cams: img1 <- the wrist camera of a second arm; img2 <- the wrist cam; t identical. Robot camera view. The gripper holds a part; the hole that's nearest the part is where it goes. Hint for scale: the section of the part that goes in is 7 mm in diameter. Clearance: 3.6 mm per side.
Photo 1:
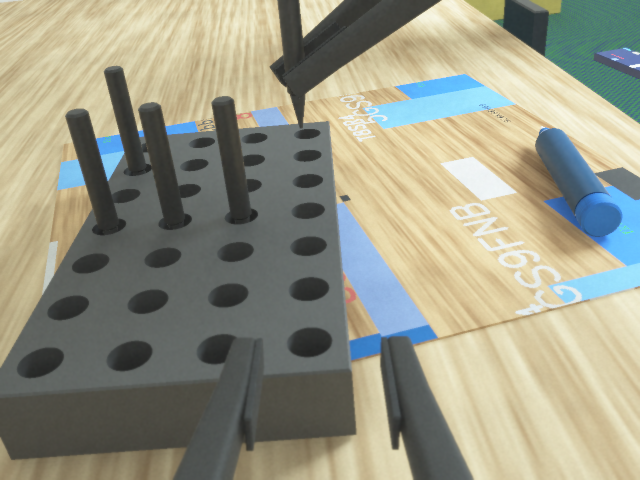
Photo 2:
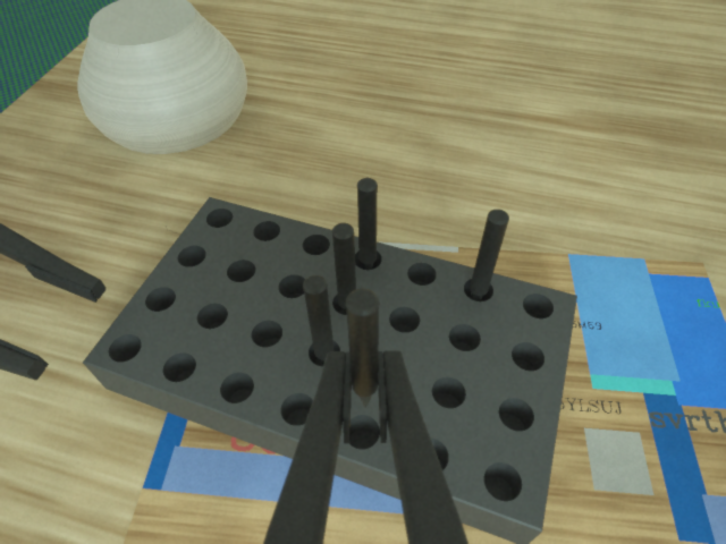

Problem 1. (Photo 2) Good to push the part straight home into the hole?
Yes. It's lined up and straight, so slide it straight in.
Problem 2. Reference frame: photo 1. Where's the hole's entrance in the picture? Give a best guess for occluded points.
(307, 180)
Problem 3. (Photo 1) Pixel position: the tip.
(301, 128)
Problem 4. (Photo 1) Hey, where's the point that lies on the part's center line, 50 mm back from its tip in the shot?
(289, 11)
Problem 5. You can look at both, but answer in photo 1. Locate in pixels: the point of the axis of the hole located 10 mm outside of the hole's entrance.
(305, 161)
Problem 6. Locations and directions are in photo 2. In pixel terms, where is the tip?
(365, 405)
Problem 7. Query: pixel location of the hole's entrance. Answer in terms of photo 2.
(362, 431)
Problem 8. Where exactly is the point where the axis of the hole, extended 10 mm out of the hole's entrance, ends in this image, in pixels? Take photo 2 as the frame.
(361, 422)
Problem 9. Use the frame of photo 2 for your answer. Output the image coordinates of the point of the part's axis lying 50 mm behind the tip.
(363, 334)
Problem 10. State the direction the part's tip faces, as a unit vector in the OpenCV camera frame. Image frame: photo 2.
[0.02, 0.61, 0.79]
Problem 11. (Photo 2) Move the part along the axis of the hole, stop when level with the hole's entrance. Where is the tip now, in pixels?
(366, 431)
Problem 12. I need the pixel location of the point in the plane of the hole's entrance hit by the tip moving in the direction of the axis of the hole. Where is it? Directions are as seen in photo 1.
(306, 179)
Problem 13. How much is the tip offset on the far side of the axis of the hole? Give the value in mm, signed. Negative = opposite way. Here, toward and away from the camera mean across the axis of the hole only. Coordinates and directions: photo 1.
1
